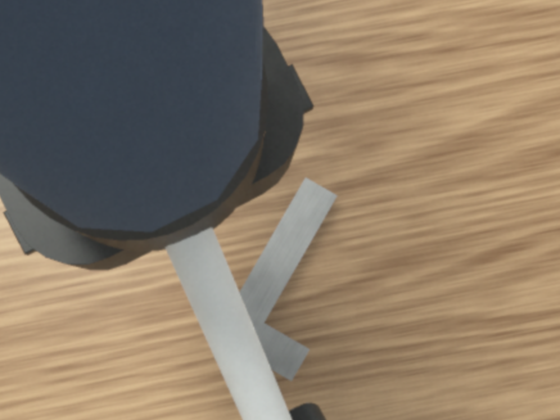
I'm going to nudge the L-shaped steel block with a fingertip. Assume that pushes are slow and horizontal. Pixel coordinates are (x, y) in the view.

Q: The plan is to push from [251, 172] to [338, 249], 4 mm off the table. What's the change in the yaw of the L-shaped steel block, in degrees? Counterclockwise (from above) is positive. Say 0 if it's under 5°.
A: -36
